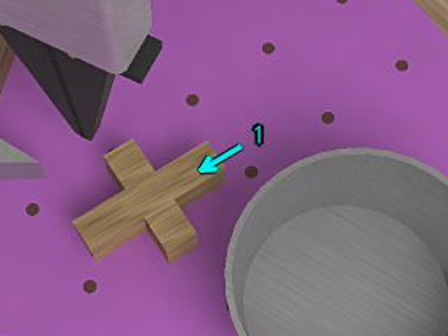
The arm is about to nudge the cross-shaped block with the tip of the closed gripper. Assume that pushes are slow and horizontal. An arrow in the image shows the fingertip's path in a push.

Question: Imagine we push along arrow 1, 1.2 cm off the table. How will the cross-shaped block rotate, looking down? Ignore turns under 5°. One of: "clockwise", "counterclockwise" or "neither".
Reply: neither
